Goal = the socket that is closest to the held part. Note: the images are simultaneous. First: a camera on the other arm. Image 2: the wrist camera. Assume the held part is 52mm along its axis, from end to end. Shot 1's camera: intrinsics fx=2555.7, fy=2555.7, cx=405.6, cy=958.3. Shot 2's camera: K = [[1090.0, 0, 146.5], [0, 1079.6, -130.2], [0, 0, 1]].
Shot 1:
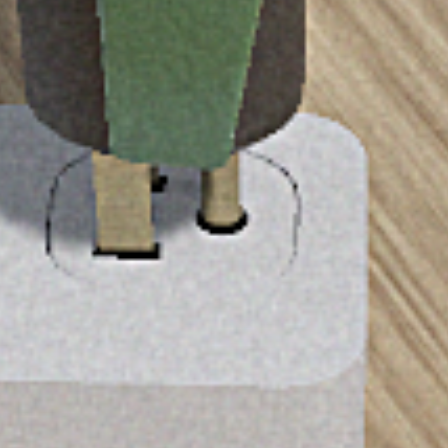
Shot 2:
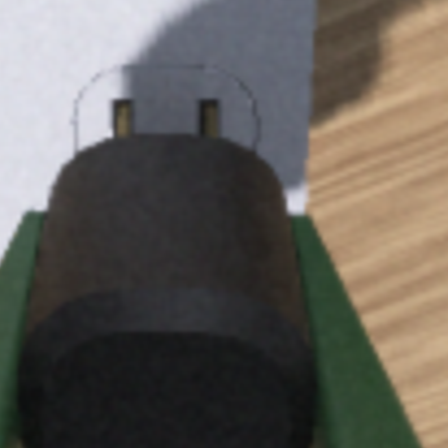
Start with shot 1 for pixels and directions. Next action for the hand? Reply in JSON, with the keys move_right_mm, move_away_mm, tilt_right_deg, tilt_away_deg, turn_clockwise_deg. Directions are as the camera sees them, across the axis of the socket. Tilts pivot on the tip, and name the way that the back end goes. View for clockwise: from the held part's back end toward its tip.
{"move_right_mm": 0.1, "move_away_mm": -0.3, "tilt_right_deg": 0, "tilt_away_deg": 0, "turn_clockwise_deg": 0}
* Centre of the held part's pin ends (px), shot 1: (172, 214)
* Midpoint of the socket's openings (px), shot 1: (173, 217)
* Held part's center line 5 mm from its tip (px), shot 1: (171, 179)
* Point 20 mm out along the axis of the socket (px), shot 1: (167, 71)
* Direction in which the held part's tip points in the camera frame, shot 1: [-0.04, 0.59, 0.80]
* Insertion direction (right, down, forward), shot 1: [-0.04, 0.59, 0.80]
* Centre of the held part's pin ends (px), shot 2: (167, 152)
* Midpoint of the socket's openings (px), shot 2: (165, 152)
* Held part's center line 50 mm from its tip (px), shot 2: (166, 412)
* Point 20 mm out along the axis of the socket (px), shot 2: (164, 235)
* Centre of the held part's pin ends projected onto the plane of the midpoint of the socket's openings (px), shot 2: (167, 152)
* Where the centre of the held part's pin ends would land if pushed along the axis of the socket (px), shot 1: (172, 215)
